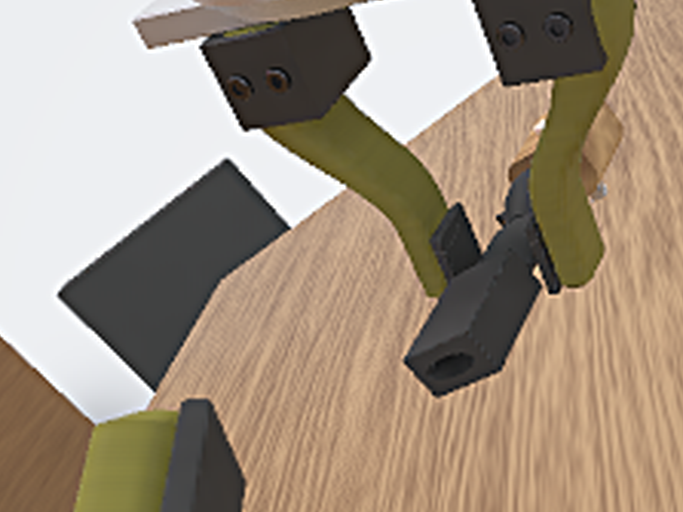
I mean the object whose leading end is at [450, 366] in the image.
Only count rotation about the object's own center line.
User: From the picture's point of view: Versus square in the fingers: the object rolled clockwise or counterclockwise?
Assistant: counterclockwise
